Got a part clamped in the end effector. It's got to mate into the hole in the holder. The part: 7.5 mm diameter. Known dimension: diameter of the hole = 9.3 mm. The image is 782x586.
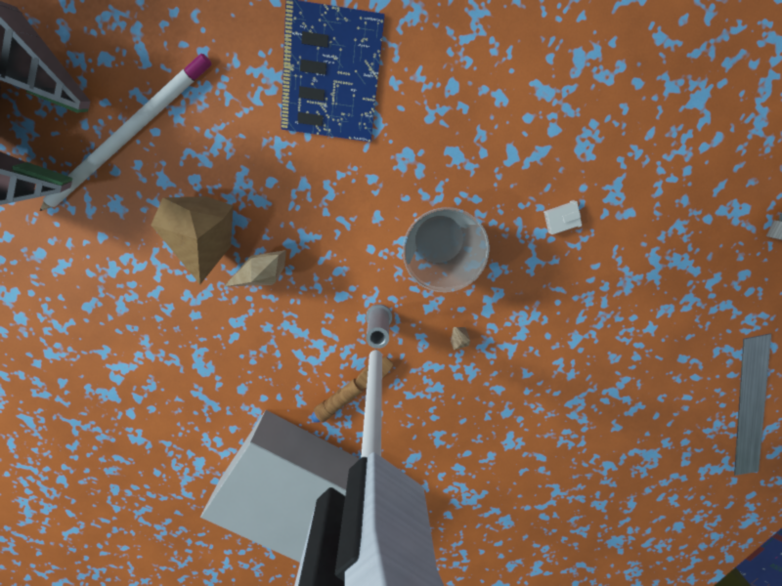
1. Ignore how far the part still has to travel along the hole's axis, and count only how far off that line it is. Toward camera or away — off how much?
3.9 mm away from the camera.
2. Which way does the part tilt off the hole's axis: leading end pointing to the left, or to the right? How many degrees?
Left, 1°
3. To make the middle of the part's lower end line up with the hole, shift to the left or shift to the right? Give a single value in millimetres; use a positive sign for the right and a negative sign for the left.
0.4
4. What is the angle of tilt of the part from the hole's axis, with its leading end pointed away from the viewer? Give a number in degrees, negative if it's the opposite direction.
3
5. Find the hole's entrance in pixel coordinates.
(377, 338)
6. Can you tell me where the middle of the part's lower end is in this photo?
(376, 349)
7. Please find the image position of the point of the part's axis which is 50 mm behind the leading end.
(374, 390)
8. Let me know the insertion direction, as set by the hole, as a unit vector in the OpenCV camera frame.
[0.00, -0.33, 0.94]
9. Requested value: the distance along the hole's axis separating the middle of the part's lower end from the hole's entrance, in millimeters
8.3 mm
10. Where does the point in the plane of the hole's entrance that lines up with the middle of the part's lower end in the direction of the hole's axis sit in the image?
(376, 343)
